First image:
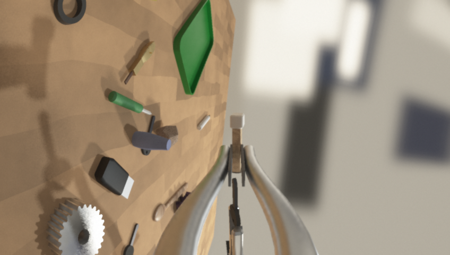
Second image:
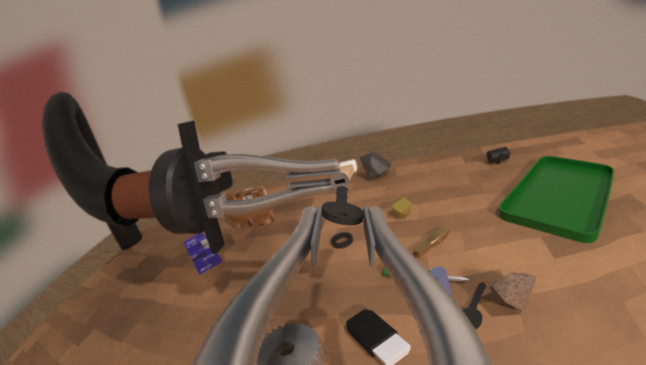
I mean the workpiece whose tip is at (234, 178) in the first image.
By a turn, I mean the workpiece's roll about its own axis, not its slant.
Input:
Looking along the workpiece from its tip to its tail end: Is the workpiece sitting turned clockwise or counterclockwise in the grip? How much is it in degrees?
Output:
counterclockwise, 11°
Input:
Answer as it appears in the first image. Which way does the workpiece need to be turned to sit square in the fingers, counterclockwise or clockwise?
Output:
clockwise
